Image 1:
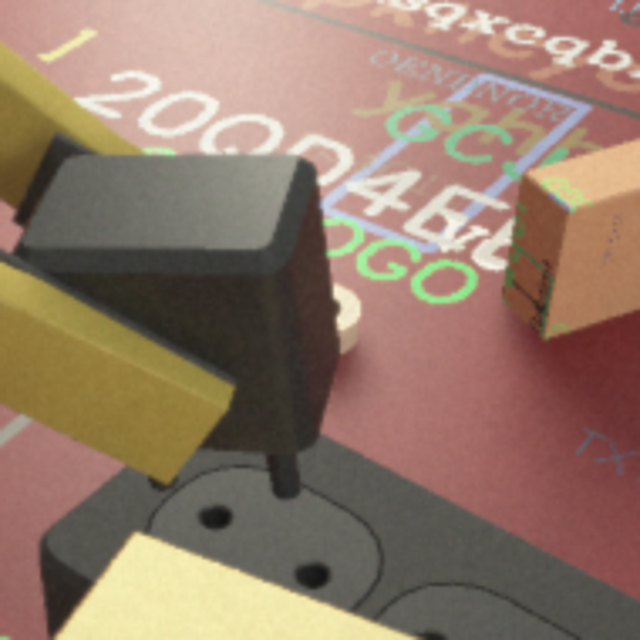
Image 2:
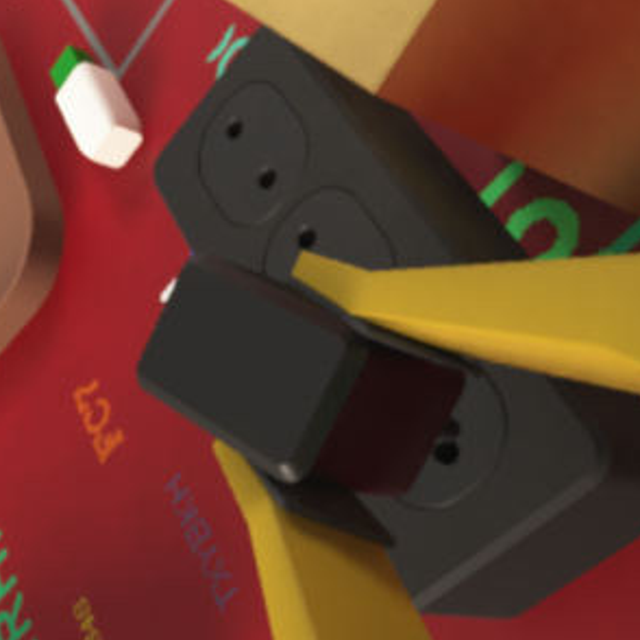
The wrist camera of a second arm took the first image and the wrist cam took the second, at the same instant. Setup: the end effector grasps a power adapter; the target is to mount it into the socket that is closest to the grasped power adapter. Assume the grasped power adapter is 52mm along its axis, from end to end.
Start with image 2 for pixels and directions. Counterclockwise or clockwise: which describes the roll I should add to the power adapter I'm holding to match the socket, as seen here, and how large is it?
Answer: Clockwise, 26°.
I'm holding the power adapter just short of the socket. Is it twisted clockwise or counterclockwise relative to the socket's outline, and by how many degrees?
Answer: Counterclockwise, 26 degrees.
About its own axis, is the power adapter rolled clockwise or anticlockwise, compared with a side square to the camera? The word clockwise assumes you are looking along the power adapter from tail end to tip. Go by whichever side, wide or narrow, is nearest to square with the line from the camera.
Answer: clockwise
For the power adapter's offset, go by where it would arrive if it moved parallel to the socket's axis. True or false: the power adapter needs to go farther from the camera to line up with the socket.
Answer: True
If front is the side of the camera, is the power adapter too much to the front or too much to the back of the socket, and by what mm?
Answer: Too much to the front, 6 mm.
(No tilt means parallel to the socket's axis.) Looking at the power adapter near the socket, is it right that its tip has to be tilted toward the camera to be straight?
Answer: Yes
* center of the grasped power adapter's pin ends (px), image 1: (224, 487)
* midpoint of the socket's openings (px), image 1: (262, 545)
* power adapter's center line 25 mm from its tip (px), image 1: (197, 362)
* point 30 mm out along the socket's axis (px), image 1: (267, 400)
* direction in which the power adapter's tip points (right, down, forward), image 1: [0.21, 0.72, 0.66]
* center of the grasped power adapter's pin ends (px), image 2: (402, 404)
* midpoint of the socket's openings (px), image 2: (419, 411)
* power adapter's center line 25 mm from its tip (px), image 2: (329, 385)
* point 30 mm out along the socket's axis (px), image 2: (314, 388)
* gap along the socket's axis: 13 mm
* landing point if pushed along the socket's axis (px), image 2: (447, 415)
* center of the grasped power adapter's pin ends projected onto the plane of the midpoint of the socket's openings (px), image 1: (224, 548)
